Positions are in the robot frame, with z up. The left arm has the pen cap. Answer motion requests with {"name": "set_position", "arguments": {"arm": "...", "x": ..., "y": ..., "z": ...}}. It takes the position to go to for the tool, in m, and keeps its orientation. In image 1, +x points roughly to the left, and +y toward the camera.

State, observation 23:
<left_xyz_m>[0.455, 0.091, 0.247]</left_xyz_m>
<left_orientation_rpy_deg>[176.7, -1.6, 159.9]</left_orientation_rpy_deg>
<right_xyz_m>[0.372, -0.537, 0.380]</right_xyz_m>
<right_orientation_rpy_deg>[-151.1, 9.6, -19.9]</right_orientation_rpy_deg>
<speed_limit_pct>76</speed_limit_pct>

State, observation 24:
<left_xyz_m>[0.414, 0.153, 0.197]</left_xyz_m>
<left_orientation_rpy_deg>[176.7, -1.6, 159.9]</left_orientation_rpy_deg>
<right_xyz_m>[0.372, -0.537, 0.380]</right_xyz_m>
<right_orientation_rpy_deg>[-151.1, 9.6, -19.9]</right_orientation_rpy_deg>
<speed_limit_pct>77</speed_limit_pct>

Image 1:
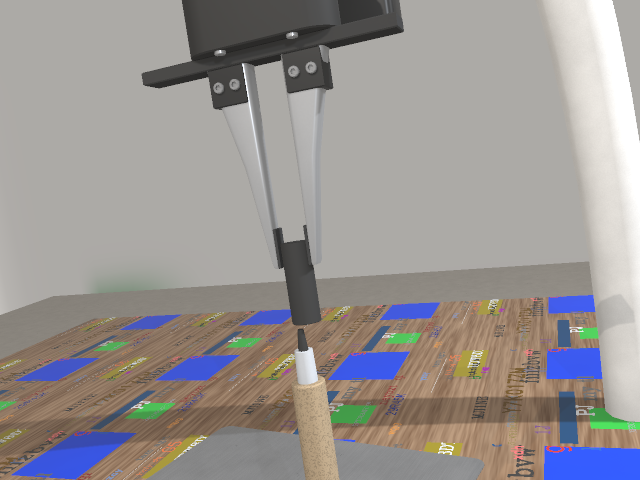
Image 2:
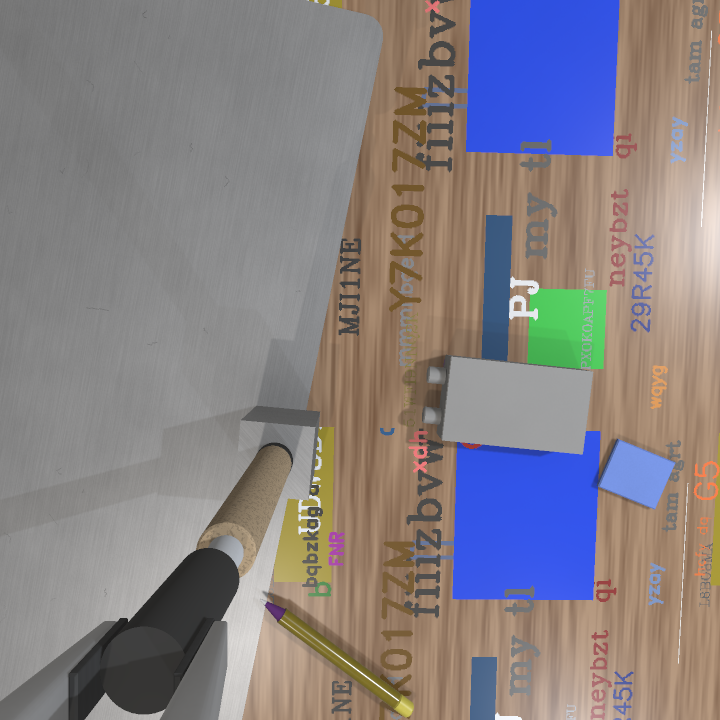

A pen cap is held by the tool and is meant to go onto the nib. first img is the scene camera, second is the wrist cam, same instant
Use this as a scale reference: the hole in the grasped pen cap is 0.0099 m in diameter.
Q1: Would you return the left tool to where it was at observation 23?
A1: {"name": "set_position", "arguments": {"arm": "left", "x": 0.455, "y": 0.091, "z": 0.247}}

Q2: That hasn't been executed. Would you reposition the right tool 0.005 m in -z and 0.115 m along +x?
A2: {"name": "set_position", "arguments": {"arm": "right", "x": 0.487, "y": -0.537, "z": 0.375}}
